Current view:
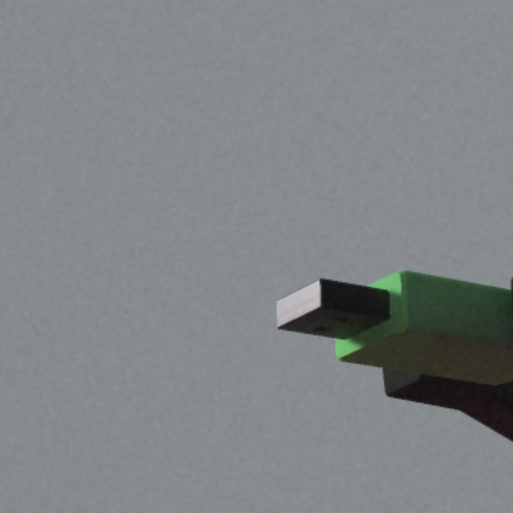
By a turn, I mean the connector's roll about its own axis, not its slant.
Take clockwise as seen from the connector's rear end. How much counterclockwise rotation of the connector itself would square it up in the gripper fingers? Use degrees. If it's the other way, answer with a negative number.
-5
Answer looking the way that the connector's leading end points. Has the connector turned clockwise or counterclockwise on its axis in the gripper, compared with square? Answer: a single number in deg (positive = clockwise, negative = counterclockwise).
-5
